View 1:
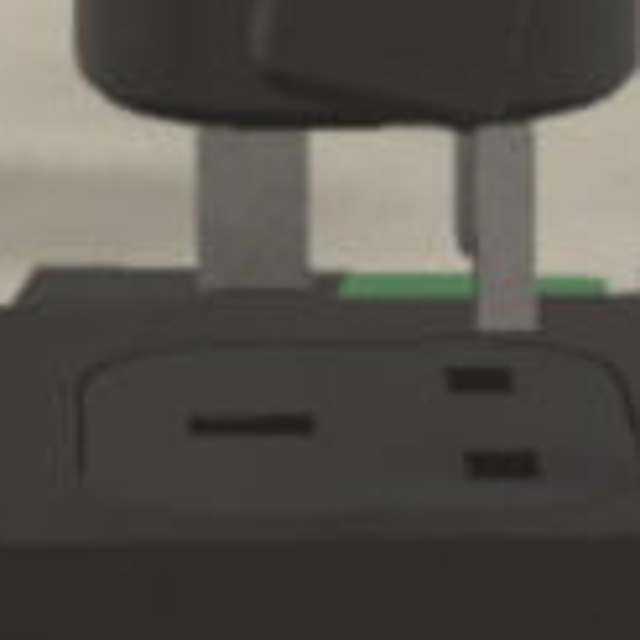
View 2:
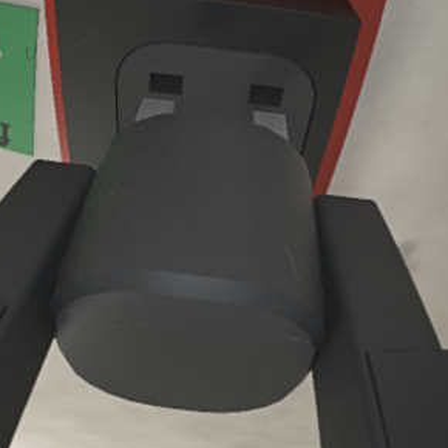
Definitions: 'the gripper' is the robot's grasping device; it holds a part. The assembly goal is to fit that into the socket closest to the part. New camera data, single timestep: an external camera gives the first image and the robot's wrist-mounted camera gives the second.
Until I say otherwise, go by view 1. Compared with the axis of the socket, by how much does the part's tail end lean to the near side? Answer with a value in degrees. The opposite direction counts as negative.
0.0
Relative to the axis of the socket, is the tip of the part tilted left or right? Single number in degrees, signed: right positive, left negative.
0.0
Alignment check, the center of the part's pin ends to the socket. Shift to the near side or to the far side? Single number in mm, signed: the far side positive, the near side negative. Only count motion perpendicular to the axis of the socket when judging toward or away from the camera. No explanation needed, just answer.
0.1
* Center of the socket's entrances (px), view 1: [357, 423]
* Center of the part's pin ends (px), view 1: [359, 287]
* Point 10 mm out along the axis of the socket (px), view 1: [355, 285]
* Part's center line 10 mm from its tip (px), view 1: [357, 148]
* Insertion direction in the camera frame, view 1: [0.02, 0.99, 0.11]
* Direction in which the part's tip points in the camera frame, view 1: [0.02, 0.99, 0.11]
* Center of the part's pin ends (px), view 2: [209, 150]
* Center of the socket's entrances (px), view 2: [211, 125]
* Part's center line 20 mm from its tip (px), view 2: [200, 217]
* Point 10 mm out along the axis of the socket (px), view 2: [208, 151]
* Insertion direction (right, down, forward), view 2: [0.11, -0.64, 0.76]
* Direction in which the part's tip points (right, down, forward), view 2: [0.11, -0.64, 0.76]
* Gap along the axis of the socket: 9.9 mm
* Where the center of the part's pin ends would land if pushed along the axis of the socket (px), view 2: [212, 124]
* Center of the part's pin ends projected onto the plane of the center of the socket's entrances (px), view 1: [361, 424]
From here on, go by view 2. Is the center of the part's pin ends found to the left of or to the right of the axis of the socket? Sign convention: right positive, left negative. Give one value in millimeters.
0.1
